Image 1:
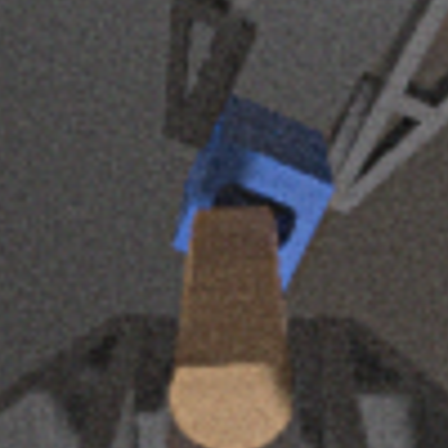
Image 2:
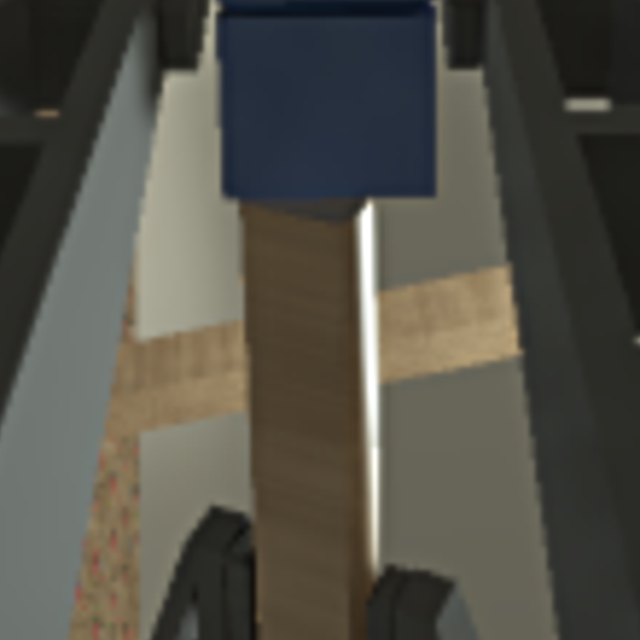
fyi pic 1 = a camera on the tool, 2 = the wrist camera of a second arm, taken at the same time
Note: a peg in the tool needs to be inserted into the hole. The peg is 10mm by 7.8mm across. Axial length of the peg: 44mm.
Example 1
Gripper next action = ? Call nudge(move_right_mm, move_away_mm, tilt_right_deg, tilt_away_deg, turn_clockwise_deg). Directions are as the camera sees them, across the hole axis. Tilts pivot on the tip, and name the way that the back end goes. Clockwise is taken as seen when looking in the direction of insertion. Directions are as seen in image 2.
nudge(2.0, -1.2, 0, 1, 25)
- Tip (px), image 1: (233, 231)
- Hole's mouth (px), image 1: (253, 217)
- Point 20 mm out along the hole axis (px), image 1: (252, 277)
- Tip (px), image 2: (305, 197)
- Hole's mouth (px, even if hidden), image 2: (330, 148)
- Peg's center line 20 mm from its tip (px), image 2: (312, 429)
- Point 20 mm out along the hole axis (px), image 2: (336, 383)
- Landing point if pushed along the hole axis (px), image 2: (304, 141)
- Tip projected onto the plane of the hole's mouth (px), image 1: (234, 218)
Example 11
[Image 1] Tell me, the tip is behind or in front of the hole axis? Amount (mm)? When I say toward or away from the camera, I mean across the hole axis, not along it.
0 mm
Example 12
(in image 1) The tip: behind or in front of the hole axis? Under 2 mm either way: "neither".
neither
